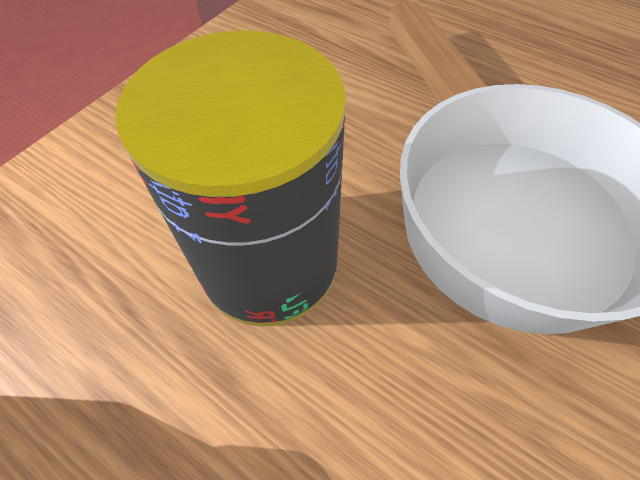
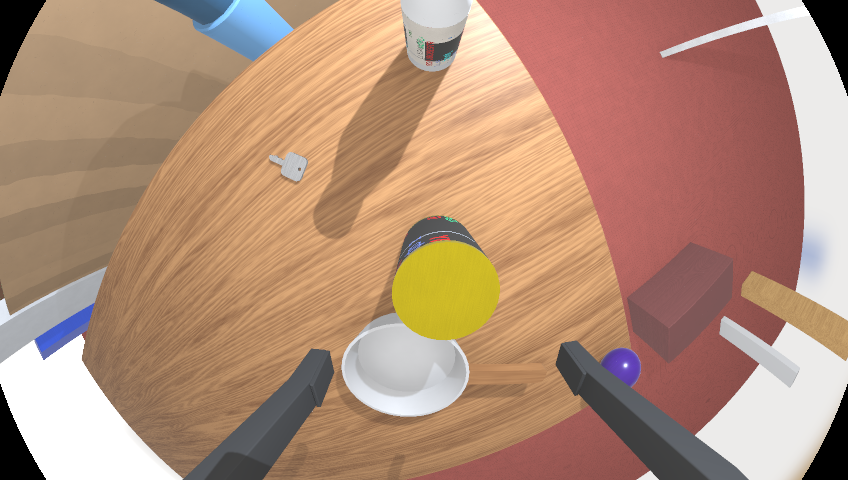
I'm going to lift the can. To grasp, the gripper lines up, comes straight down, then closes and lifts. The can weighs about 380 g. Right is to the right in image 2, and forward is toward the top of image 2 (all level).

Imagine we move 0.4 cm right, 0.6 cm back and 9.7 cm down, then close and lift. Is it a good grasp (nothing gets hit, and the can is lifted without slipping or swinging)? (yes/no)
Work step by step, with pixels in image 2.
Open fingertips: (376, 285) and (507, 282)
Their height above the table: 9.4 cm
Way in: clear.
The fingers overlap it by 1.6 cm from their tips.
Width at the pads: 7.3 cm
Once gripped, the pads press on it head-on.
Weight: about 380 g
Center of mass: (441, 267), 0.1 cm horizontally from the middle of where it's gripped
The pads can hold that.
Answer: yes
